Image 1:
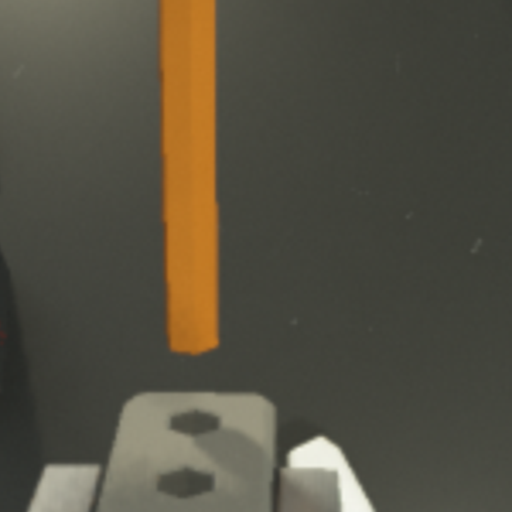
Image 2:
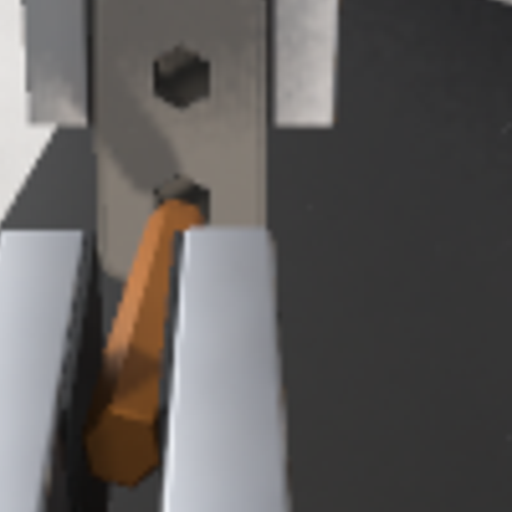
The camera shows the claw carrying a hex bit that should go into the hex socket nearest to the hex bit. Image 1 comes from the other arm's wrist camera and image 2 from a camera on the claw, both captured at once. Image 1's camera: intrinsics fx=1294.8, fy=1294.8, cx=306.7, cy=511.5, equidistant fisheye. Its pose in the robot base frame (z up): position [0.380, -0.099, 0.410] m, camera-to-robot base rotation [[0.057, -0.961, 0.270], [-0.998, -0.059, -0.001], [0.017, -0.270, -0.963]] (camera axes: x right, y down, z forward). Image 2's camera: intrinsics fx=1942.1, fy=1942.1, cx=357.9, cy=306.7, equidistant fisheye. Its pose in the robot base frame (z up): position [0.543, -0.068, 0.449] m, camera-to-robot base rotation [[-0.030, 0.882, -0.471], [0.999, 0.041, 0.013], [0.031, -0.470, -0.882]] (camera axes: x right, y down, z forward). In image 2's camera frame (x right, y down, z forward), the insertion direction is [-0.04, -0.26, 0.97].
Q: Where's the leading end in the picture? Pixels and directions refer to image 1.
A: (192, 345)
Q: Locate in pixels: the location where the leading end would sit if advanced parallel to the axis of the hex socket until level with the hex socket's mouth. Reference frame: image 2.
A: (182, 207)
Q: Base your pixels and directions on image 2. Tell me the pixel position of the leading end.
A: (177, 226)
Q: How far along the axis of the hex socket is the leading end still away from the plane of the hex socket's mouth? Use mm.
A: 10.1 mm
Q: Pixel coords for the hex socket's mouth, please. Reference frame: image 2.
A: (182, 207)
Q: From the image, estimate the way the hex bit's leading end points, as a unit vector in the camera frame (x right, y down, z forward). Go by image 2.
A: [-0.04, -0.26, 0.97]
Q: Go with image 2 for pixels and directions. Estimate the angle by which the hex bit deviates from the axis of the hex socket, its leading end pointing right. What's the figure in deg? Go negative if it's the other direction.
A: 0.0
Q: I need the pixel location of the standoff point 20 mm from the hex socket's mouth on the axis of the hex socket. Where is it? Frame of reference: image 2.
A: (172, 247)
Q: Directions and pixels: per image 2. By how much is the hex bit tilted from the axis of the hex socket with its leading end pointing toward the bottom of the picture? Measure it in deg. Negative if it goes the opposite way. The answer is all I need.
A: 0.1
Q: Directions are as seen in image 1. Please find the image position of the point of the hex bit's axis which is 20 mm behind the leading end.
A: (188, 182)
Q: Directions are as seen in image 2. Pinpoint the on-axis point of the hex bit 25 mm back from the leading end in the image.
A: (163, 283)
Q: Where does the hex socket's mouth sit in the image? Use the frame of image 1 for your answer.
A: (194, 420)
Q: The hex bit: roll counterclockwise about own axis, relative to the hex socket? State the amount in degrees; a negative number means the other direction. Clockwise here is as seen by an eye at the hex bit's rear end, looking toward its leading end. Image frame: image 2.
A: 12.9
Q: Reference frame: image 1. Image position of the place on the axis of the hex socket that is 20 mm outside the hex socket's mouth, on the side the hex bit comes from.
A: (190, 266)
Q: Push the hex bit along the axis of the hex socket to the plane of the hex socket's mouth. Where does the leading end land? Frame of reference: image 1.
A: (194, 421)
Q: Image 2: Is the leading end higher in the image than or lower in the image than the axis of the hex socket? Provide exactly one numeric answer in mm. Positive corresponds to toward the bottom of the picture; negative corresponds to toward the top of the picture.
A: 0.0
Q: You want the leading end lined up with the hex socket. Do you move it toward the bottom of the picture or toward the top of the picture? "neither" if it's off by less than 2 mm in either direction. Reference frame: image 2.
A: neither
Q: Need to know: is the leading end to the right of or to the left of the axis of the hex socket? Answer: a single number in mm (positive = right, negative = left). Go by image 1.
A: 0.0
